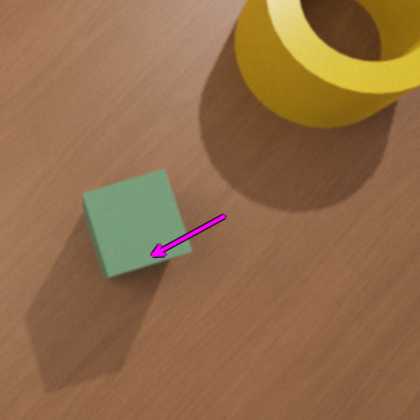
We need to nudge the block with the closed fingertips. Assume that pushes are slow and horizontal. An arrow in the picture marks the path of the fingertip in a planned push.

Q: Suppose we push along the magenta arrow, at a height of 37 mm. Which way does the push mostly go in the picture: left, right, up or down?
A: left

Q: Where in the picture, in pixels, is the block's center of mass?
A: (131, 229)

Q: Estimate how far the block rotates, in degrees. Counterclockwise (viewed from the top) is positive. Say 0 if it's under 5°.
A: -26
